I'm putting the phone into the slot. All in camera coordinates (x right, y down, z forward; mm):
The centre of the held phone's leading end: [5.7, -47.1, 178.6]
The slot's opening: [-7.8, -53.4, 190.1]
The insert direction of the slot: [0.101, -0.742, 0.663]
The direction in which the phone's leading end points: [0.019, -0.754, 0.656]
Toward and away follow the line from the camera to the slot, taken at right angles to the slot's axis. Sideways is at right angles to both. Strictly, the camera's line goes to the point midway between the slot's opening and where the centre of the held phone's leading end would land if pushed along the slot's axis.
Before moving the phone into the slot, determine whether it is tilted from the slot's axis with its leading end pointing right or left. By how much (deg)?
left, 4.7°
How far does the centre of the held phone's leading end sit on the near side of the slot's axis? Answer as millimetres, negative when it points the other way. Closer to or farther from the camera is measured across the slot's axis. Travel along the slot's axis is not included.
+7
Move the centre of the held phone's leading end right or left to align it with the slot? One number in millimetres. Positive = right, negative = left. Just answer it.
-14
